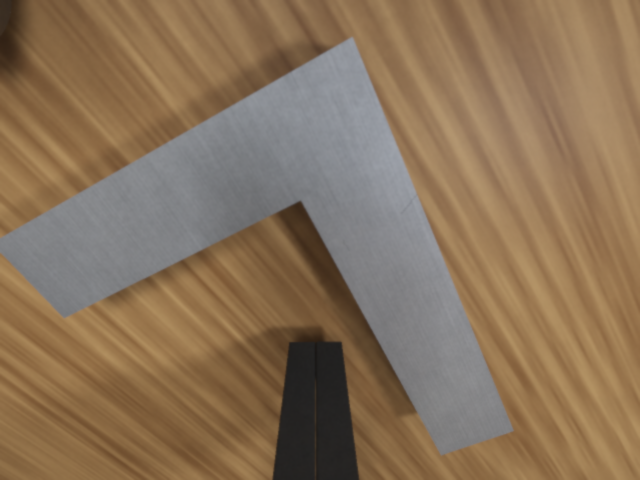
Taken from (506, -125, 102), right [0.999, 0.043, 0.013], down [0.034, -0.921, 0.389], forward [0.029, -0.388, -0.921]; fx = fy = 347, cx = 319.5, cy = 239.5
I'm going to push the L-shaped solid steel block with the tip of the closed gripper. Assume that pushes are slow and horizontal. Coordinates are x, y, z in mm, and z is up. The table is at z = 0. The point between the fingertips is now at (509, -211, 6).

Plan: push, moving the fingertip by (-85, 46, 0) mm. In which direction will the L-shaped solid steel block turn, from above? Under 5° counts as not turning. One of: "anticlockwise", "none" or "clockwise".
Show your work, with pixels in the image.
The push goes from (315, 361) to (30, 230).
In the image, it goes mostly left.
The center of mass is at (317, 258).
The push's line passes below the center of mass.
Pushing left, below the center of mass, turns it clockwise.
Answer: clockwise
